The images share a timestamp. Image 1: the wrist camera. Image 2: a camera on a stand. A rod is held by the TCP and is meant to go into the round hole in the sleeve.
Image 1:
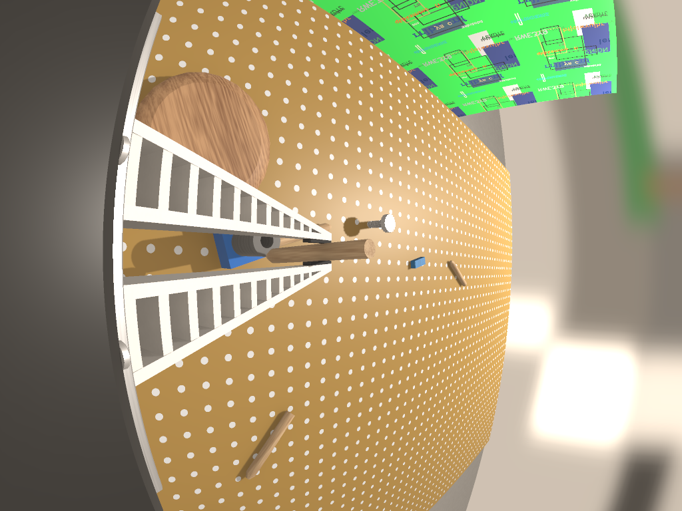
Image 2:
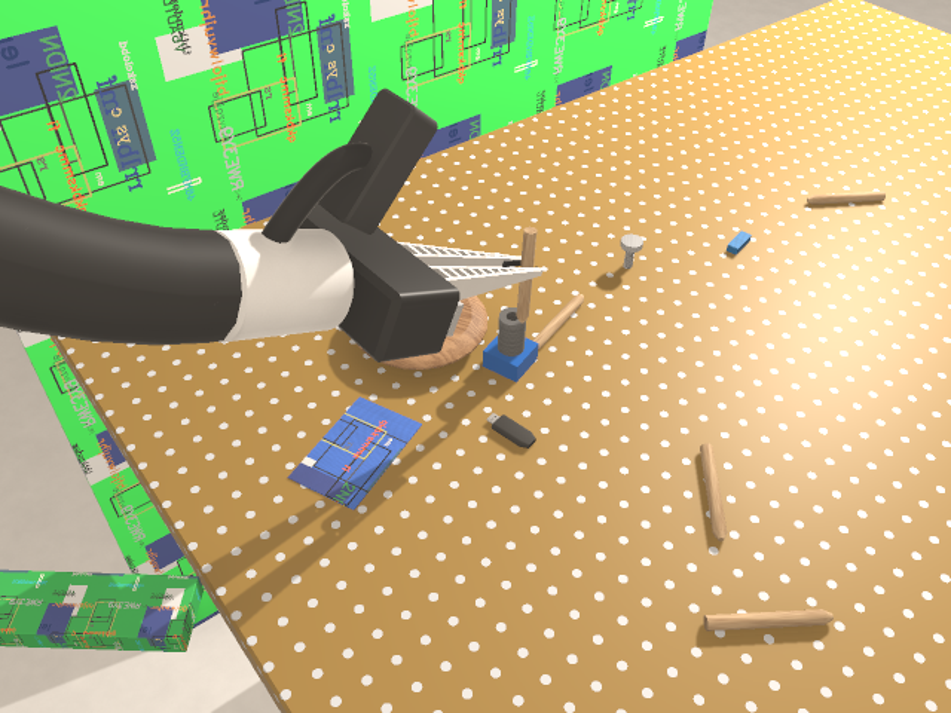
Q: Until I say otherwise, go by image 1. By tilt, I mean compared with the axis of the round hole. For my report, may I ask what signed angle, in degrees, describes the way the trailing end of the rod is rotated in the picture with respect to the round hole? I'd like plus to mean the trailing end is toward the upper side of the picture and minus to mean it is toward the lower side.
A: +3°

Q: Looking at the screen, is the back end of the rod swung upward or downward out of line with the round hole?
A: upward

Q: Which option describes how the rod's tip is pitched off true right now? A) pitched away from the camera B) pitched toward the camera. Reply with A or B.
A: B

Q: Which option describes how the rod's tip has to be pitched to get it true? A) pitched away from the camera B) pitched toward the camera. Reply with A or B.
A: A

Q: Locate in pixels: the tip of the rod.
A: [268, 256]

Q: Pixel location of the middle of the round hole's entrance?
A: [267, 240]

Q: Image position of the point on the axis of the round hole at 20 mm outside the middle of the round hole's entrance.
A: [285, 239]

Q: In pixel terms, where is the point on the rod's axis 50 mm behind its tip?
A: [327, 251]

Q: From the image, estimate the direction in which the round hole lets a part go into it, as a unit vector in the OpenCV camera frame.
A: [-0.71, -0.01, 0.70]

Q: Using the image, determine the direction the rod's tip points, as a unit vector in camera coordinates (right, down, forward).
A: [-0.77, 0.05, 0.64]

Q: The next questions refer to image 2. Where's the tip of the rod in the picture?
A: [522, 321]

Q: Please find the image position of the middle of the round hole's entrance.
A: [512, 316]

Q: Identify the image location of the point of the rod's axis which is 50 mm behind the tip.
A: [527, 262]

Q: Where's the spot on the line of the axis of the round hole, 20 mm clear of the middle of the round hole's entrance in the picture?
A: [514, 295]

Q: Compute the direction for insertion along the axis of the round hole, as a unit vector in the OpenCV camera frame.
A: [-0.02, 0.72, 0.70]

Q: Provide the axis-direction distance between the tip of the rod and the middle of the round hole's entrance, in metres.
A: 0.002 m

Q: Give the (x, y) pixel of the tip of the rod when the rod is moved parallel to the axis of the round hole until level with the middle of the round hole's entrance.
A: [522, 323]

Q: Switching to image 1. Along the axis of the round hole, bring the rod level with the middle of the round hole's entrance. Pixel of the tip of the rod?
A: [267, 256]
